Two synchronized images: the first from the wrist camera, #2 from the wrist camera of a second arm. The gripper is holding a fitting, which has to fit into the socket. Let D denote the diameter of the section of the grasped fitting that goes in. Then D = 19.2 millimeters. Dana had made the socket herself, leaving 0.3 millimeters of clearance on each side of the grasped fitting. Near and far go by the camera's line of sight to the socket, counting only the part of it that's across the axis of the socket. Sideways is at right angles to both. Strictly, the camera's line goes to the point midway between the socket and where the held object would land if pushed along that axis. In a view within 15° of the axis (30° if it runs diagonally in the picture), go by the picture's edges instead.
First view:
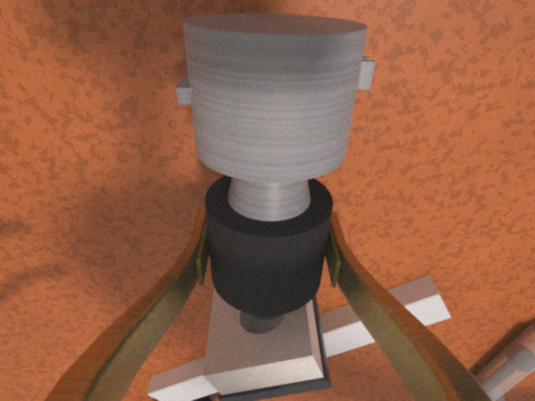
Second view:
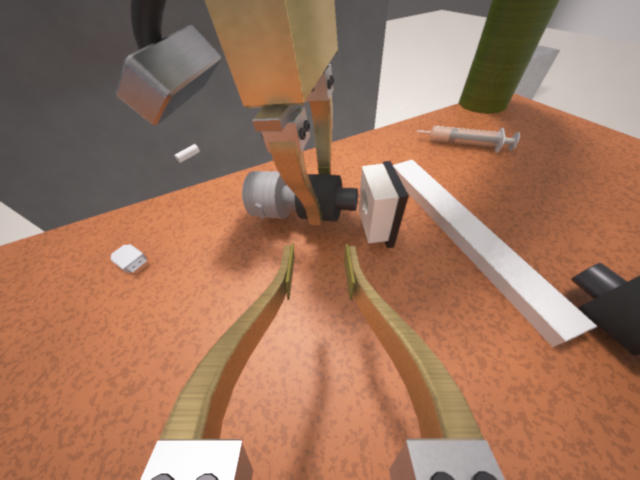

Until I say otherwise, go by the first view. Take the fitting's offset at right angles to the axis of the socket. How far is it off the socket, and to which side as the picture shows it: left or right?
2.9 mm to the right
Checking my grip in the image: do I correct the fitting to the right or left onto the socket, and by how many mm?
Left, 2.9 mm
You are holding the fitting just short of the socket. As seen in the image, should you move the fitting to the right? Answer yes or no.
No
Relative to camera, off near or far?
Near
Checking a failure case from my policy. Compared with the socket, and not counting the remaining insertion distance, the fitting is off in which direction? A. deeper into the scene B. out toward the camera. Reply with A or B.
B
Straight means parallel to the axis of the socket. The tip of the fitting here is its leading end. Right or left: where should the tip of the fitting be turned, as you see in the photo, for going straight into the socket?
right
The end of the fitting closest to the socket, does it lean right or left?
It leans left.
